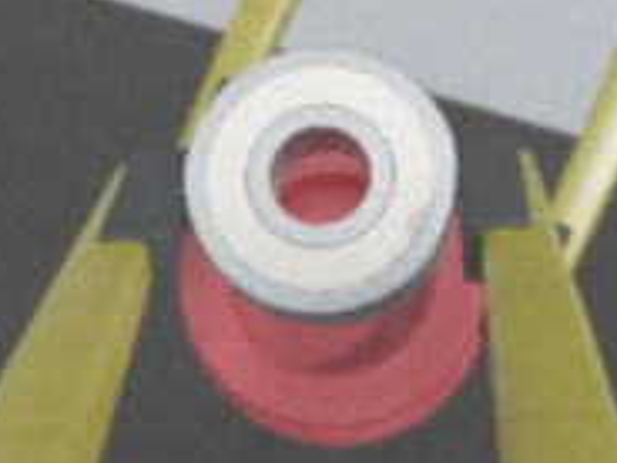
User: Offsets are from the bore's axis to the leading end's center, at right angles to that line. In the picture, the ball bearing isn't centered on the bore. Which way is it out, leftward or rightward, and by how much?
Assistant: Rightward, 3.8 mm
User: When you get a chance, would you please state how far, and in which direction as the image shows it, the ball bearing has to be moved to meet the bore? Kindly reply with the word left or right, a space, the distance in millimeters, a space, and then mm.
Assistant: left 3.8 mm
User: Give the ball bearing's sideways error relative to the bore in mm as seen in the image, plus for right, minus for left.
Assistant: +3.8 mm
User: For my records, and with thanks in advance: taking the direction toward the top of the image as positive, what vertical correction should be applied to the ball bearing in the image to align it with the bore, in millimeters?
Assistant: +2.2 mm
